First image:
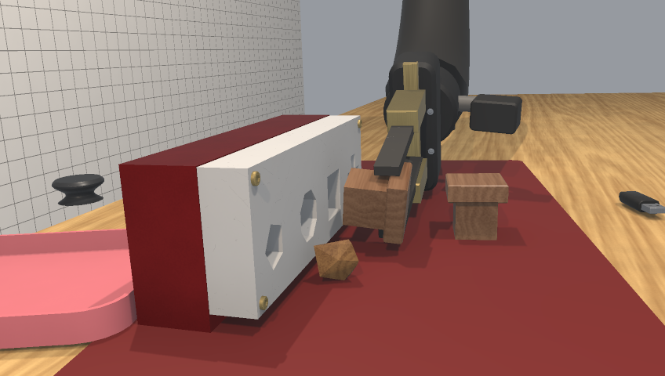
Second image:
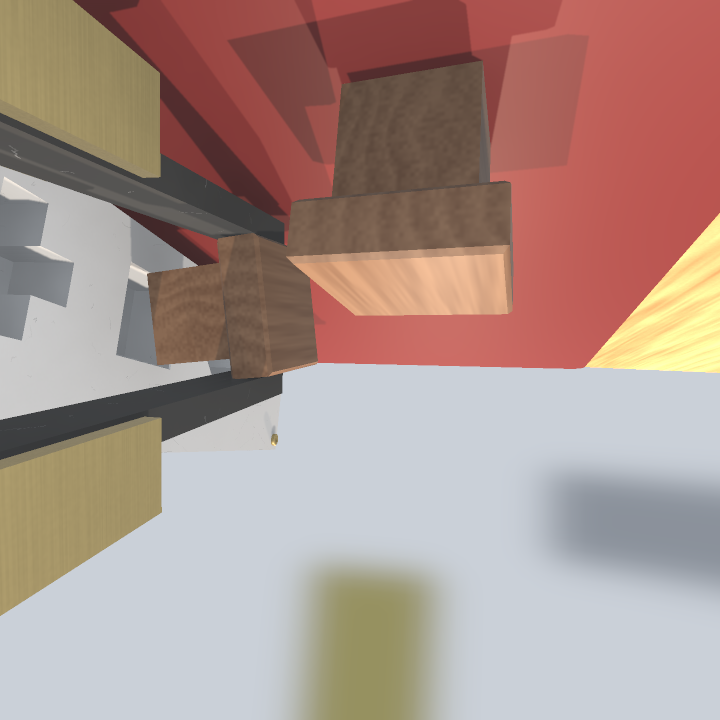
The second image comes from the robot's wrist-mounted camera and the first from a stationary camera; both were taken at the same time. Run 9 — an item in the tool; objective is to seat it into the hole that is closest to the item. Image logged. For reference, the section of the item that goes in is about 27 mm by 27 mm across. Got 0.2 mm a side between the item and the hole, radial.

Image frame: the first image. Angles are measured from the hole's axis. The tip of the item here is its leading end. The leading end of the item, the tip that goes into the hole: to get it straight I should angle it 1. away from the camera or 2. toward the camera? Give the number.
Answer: 1
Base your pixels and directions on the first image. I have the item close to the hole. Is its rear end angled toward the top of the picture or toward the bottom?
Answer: Bottom
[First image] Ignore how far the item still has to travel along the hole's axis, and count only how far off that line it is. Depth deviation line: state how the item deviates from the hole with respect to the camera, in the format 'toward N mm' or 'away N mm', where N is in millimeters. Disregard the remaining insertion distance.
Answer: toward 1 mm
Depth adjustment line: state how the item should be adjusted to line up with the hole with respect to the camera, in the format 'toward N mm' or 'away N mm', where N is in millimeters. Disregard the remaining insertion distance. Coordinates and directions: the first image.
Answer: away 1 mm
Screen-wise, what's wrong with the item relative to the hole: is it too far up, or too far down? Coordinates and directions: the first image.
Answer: It's too far down on the screen.
